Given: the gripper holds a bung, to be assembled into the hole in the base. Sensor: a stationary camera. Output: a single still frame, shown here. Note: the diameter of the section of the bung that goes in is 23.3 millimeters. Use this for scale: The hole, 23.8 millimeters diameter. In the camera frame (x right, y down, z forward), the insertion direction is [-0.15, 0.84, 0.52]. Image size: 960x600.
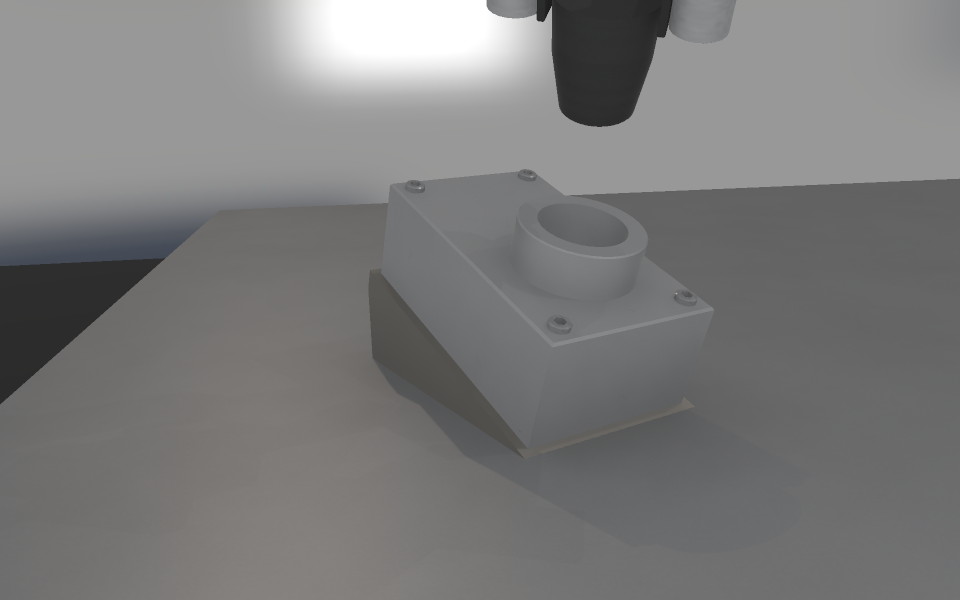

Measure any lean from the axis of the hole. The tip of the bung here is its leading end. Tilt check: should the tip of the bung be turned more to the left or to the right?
left
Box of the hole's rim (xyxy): [537, 203, 628, 246]
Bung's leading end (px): (596, 104)
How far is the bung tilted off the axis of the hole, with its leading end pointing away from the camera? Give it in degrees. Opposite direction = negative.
+16
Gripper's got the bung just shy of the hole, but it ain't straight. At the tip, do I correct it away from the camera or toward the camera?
Toward
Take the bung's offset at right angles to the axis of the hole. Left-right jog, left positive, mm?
-3.5 mm
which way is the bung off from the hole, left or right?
left
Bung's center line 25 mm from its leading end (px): (606, 7)
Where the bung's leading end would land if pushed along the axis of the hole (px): (571, 214)
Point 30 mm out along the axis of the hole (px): (609, 112)
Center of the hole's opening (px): (582, 224)
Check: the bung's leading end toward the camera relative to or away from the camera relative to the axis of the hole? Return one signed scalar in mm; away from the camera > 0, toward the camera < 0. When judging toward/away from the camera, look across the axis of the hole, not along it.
+4.5
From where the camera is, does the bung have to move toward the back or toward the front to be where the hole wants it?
front
